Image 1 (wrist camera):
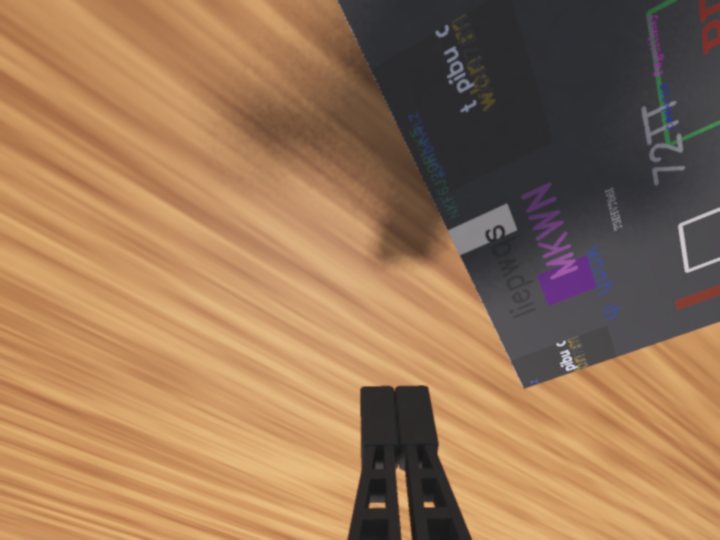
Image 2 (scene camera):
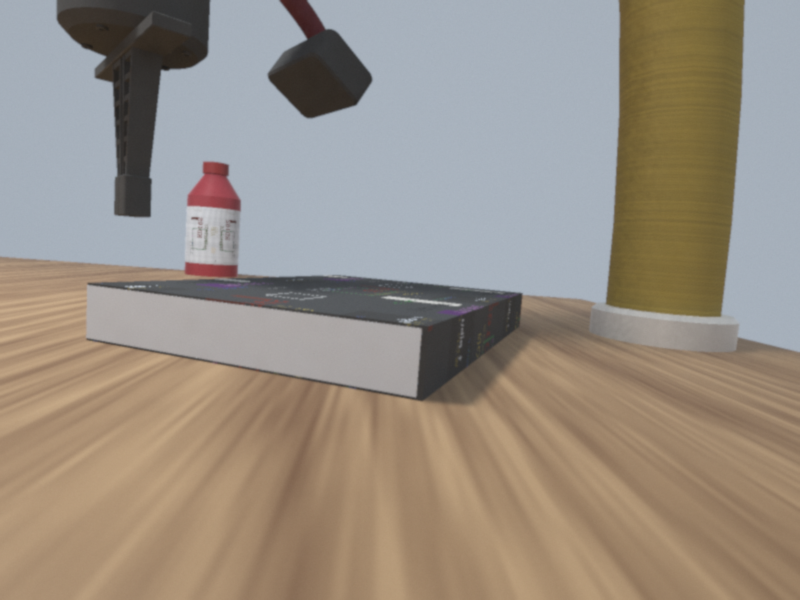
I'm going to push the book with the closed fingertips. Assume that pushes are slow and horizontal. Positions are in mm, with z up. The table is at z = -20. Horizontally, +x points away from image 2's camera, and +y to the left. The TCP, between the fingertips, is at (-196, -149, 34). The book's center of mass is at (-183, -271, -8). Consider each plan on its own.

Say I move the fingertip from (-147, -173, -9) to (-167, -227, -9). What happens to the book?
It slides along with almost no turn.

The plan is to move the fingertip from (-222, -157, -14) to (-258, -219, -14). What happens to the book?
It slides, and turns counterclockwise by about 20° (seen from above).

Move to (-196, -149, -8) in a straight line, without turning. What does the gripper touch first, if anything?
Nothing

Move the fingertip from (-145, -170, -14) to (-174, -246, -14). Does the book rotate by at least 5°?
No

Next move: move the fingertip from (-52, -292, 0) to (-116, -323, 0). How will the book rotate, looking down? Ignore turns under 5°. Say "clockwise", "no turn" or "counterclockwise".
clockwise

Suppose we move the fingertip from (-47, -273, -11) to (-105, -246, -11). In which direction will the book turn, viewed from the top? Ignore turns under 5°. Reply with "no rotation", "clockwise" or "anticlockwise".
anticlockwise

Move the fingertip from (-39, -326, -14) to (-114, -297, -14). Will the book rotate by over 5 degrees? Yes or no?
No

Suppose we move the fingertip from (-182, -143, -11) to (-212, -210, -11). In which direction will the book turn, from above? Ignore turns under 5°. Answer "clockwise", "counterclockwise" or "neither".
counterclockwise

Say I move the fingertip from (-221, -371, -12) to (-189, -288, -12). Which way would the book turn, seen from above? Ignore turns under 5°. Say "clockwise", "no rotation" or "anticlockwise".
no rotation

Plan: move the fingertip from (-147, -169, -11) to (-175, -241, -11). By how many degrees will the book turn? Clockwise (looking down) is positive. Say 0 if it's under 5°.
0

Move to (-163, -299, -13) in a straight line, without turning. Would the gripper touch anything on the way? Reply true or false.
true
